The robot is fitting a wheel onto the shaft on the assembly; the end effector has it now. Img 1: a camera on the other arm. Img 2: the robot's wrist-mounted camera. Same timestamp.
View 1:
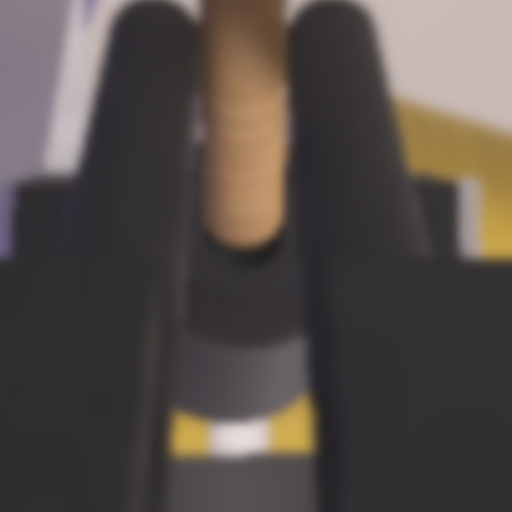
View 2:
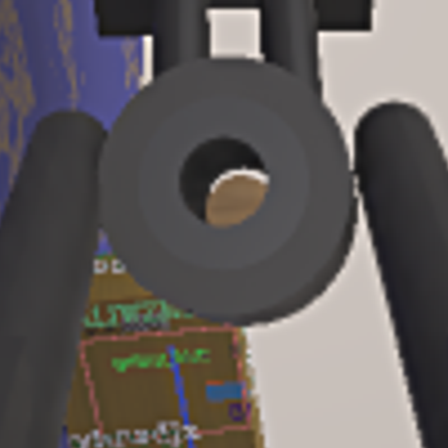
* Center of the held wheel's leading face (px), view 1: [244, 231]
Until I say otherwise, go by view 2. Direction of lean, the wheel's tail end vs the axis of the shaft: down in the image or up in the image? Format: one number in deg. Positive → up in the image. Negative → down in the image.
0
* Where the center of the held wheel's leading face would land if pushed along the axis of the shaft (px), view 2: [243, 214]
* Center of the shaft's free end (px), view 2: [241, 209]
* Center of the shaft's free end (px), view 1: [242, 209]
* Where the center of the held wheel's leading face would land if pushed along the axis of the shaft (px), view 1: [244, 204]
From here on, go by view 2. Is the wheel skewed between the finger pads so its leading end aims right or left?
Right
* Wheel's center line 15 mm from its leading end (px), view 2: [227, 187]
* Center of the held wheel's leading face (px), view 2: [243, 208]
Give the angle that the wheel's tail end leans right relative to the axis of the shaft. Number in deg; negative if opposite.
-7
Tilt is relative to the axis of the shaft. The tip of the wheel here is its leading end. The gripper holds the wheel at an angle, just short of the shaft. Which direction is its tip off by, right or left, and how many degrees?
Right, 7 degrees
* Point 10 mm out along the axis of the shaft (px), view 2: [241, 196]
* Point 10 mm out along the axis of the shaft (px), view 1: [242, 257]
